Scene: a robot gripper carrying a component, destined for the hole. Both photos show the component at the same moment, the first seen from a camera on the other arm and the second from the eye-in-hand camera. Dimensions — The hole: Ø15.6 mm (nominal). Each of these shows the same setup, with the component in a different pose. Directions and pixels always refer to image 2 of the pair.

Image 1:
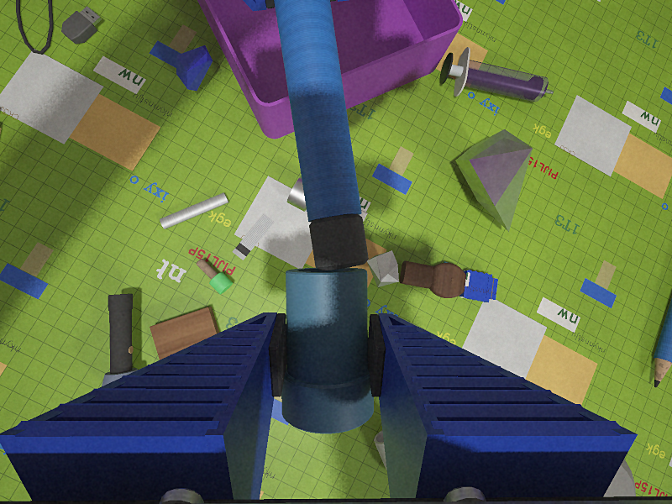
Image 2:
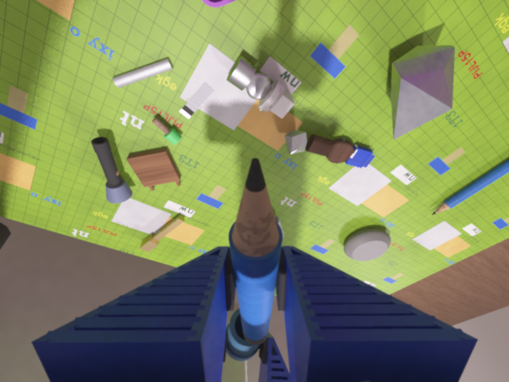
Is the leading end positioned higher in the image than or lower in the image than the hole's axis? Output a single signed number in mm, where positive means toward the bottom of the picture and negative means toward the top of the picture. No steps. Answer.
3

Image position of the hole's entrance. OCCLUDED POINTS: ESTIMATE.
[248, 325]

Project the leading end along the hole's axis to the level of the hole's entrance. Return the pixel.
[255, 331]

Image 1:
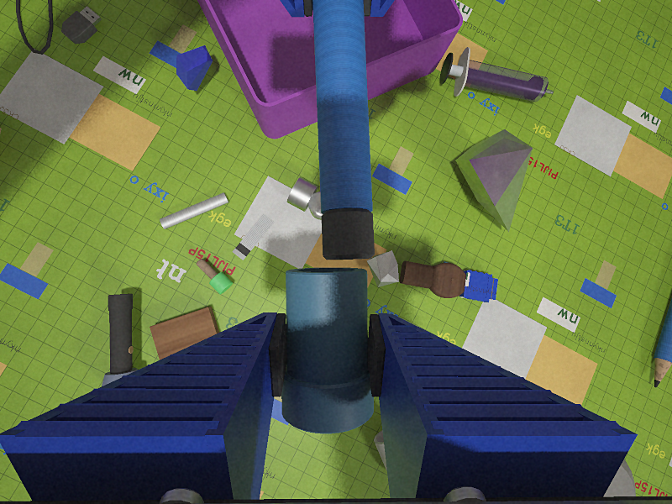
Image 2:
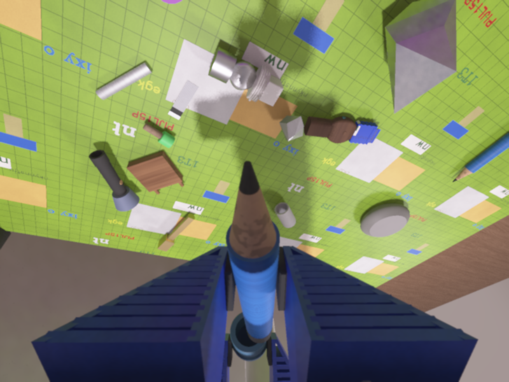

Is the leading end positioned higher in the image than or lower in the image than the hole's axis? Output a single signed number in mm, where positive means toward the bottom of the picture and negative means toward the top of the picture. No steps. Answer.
0

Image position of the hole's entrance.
[248, 330]

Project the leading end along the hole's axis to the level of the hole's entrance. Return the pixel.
[259, 330]

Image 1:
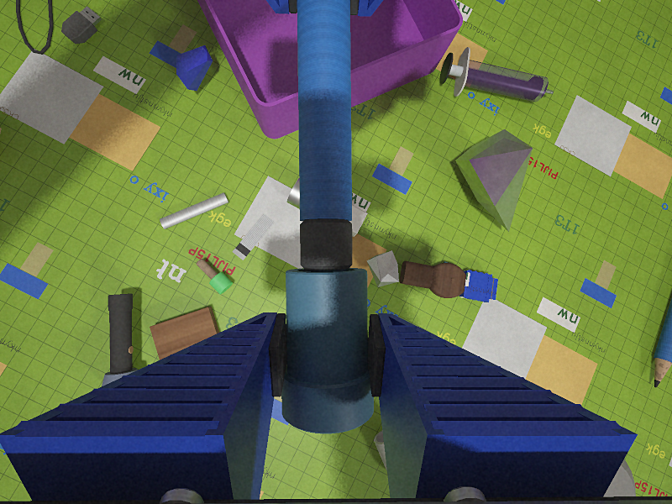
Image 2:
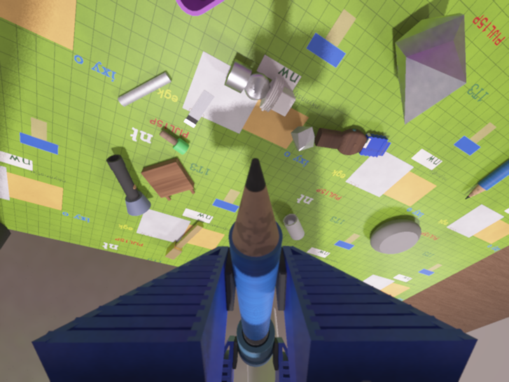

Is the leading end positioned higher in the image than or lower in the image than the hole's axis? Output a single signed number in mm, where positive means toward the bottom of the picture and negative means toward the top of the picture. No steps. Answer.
0

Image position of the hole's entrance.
[255, 331]

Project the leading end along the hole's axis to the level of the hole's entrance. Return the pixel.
[255, 331]
